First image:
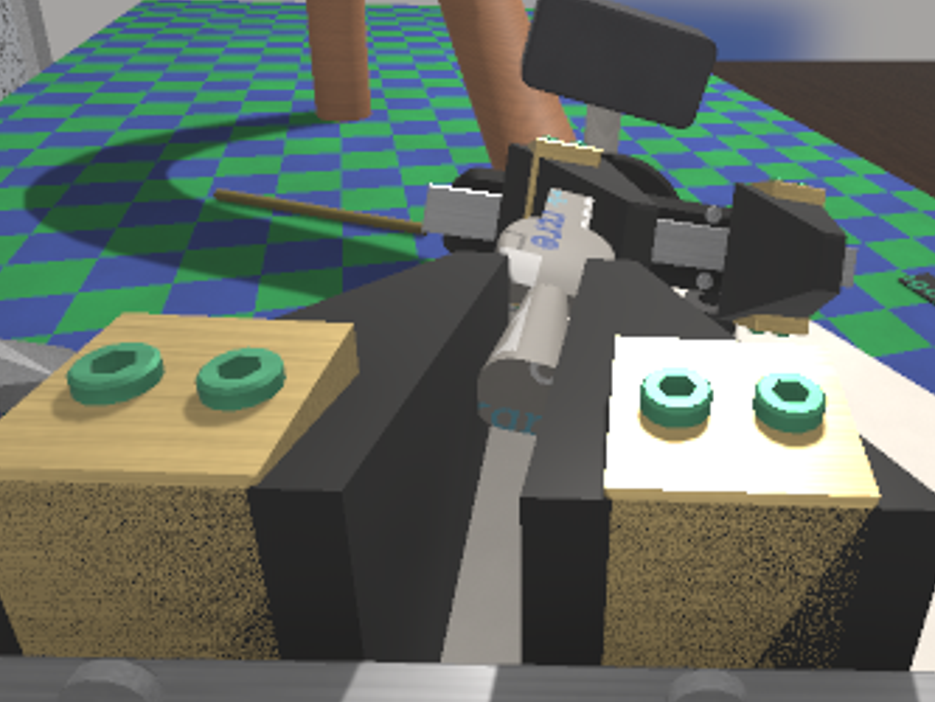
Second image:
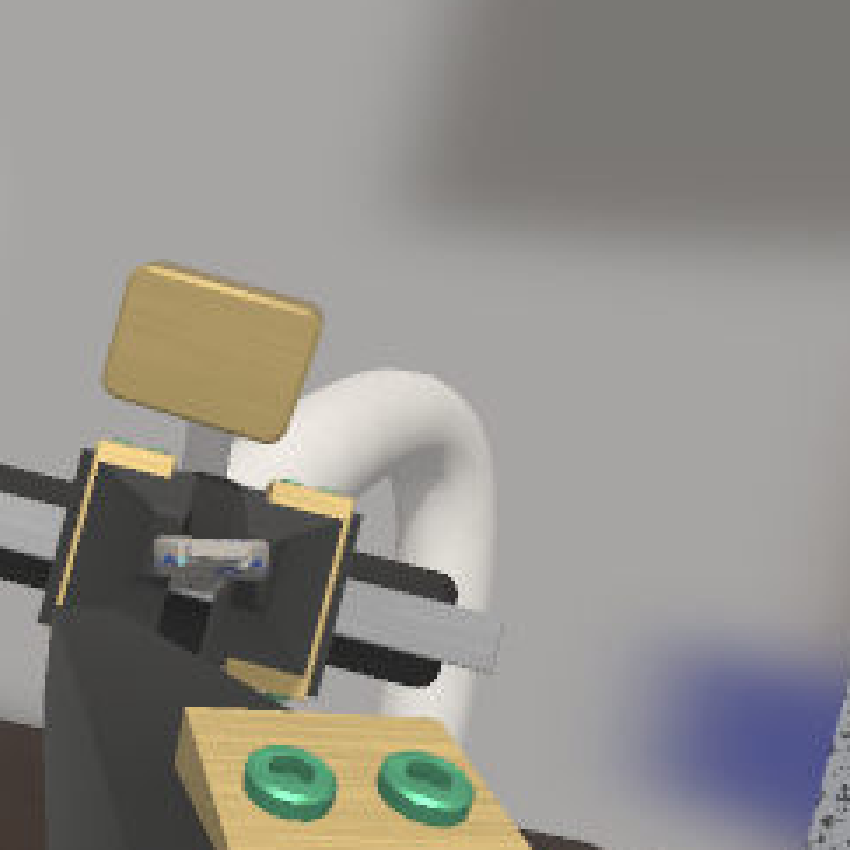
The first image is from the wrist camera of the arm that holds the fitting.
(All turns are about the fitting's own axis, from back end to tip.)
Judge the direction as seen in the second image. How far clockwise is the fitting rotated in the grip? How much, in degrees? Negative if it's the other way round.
-12

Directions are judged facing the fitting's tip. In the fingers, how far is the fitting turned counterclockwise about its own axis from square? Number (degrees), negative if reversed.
12

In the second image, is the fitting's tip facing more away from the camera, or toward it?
toward

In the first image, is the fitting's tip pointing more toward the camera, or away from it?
away

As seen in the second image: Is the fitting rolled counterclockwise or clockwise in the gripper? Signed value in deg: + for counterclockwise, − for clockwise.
12

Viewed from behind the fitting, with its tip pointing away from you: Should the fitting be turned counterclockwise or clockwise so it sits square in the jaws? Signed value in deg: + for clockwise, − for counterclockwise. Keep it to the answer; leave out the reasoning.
-12
